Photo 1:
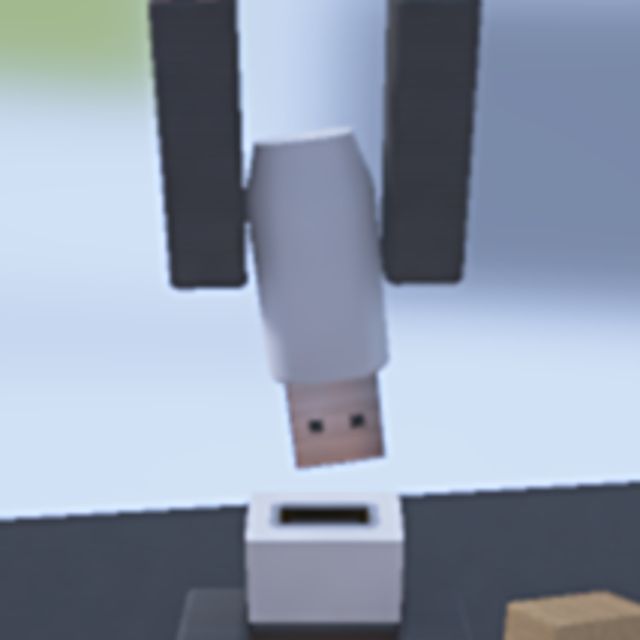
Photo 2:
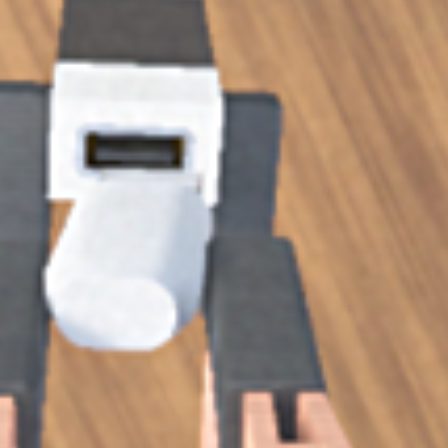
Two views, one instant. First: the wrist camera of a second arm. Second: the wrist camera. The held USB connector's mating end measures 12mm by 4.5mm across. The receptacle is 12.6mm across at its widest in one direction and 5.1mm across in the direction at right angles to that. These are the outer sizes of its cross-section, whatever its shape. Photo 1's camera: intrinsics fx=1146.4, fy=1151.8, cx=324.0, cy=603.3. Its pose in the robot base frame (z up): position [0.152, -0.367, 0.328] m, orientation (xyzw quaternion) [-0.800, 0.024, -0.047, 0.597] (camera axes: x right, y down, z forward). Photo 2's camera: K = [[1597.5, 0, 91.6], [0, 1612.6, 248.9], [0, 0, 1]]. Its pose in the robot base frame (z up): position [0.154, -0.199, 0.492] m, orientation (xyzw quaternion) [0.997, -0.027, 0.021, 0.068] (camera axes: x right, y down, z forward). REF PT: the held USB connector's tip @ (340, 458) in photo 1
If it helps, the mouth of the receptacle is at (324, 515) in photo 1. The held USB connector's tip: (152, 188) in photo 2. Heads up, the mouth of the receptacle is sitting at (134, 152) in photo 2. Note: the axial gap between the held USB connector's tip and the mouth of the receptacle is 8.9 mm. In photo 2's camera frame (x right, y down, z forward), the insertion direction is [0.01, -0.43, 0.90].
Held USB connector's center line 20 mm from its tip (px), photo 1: (322, 307)
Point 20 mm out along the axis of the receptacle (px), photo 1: (324, 377)
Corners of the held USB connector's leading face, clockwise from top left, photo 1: (294, 458), (383, 446), (387, 459), (295, 471)
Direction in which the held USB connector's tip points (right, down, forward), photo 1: [0.12, 0.87, 0.48]
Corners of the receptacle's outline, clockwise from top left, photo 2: (84, 131), (186, 135), (183, 174), (82, 169)
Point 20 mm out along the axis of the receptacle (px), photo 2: (136, 220)
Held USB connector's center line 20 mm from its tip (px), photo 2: (135, 244)
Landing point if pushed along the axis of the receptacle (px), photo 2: (150, 159)
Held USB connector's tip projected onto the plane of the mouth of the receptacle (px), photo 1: (339, 518)
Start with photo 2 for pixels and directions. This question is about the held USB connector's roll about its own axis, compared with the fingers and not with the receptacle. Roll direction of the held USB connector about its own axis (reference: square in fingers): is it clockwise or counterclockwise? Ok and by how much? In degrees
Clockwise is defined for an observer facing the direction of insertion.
0°
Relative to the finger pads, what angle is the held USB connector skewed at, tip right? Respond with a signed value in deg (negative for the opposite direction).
6
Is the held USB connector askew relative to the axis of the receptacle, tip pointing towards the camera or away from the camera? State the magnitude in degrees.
6° away
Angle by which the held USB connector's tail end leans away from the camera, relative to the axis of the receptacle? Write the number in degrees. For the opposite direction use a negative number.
-6
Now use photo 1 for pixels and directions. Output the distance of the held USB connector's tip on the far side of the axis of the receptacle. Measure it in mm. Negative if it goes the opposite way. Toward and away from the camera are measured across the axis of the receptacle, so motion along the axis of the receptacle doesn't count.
-0.7
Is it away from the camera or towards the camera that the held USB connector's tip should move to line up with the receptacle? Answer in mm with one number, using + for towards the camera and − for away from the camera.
-0.7
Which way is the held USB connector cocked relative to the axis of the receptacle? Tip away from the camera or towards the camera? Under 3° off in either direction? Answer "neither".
Towards
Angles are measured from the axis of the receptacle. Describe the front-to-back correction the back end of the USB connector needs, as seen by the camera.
Leaning toward the camera
